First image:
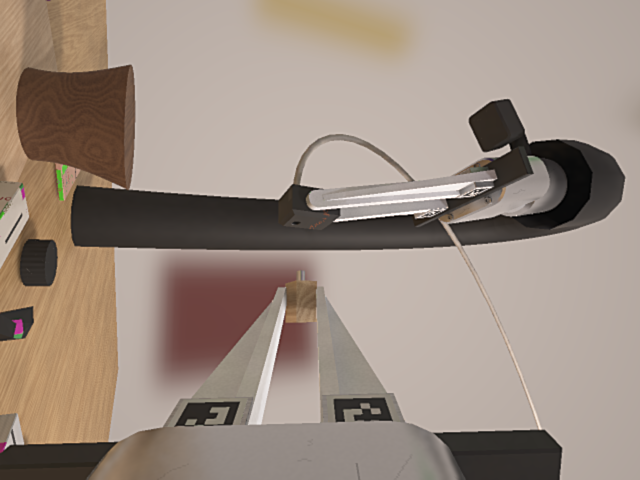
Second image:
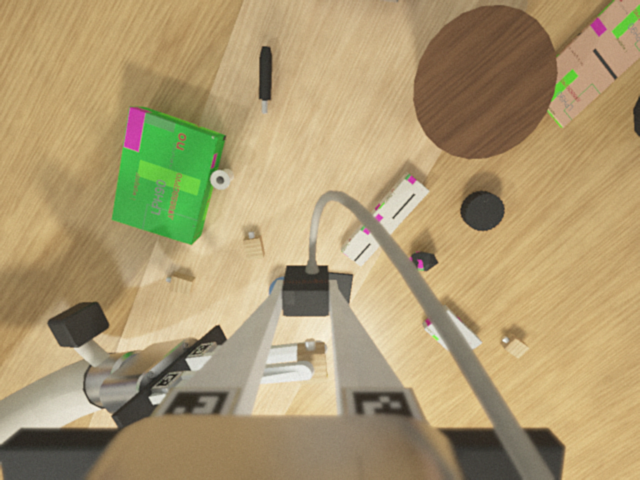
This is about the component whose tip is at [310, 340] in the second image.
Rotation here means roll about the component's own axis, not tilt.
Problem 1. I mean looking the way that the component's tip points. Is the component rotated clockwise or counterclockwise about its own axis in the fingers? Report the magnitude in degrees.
clockwise, 24°
